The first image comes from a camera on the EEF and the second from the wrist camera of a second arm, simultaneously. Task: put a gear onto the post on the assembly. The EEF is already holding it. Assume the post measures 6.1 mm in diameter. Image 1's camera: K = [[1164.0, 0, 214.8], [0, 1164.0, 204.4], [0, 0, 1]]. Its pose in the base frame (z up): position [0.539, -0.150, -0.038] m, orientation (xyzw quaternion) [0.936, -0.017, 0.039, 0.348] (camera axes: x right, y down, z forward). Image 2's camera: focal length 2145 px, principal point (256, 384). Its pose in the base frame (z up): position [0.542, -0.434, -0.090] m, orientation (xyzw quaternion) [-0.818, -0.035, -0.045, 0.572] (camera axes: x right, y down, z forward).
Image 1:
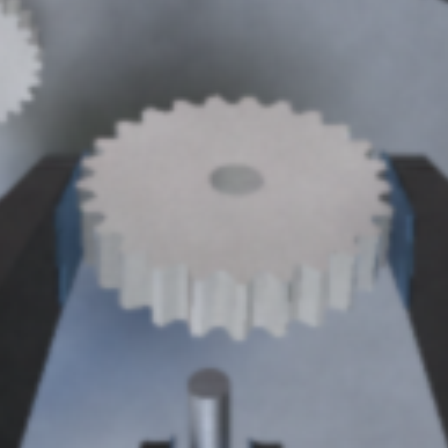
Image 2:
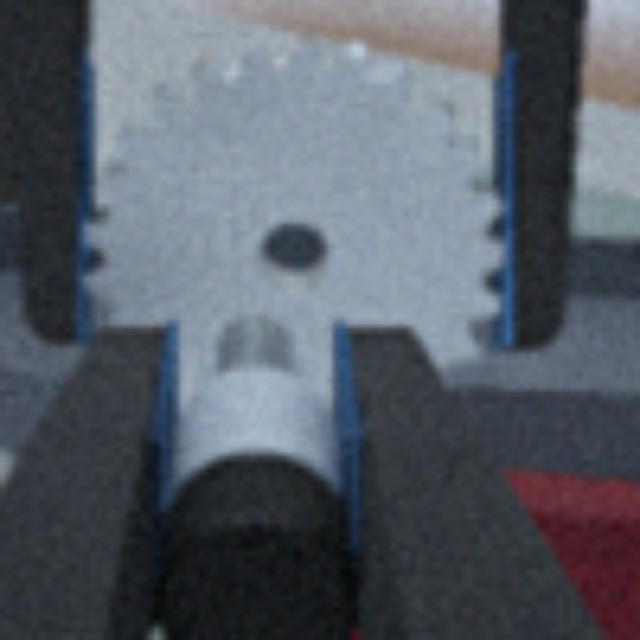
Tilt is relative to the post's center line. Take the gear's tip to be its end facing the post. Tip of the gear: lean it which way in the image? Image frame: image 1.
Right

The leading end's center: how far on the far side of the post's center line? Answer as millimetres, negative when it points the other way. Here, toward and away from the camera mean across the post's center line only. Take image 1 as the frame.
-1

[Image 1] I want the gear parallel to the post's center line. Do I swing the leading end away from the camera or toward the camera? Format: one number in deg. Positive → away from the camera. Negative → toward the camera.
1
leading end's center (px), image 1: (233, 233)
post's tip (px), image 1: (209, 383)
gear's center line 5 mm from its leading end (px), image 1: (235, 201)
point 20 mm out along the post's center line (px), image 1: (207, 276)
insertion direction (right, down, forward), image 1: [0.01, 0.79, 0.61]
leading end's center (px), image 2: (294, 258)
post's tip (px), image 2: (256, 350)
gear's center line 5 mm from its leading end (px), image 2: (295, 246)
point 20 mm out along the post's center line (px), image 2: (256, 286)
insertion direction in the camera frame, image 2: [0.00, 0.29, -0.96]
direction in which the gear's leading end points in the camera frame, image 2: [-0.03, 0.28, -0.96]
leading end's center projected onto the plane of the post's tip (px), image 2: (300, 342)
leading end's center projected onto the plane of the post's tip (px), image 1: (233, 387)

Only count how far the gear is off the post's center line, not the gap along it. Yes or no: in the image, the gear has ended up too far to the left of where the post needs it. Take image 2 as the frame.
No
